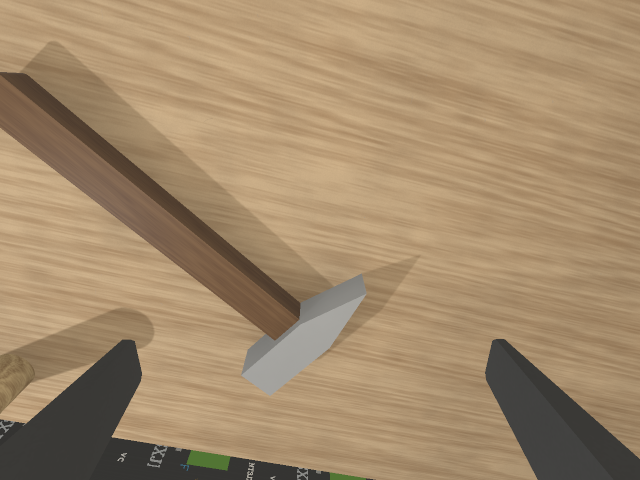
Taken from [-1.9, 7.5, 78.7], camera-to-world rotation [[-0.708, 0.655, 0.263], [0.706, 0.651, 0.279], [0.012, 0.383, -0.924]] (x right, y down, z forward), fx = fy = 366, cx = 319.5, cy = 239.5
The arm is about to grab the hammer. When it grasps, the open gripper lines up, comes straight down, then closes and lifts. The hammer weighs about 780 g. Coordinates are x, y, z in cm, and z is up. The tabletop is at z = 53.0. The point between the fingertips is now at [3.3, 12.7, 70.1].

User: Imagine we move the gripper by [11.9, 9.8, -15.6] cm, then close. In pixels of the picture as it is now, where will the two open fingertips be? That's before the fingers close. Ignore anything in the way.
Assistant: [237, 378] and [358, 377]

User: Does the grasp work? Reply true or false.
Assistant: false
